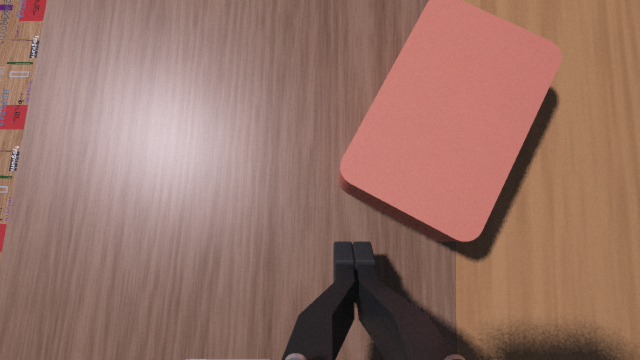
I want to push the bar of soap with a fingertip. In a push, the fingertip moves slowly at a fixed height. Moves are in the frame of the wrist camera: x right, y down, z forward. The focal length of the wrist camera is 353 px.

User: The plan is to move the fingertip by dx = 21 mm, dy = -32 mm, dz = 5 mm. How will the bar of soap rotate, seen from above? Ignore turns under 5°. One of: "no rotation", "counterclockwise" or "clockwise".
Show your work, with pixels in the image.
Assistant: The push goes from (351, 261) to (400, 185).
In the image, it goes mostly up.
The center of mass is at (442, 121).
The push's line passes through the center of mass.
Pushing up, through the center of mass, slides it with almost no turn.
Answer: no rotation

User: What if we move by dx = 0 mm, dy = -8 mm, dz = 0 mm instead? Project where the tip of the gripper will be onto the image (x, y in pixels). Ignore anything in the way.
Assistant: (352, 242)

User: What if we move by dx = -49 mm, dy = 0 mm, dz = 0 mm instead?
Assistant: (233, 261)
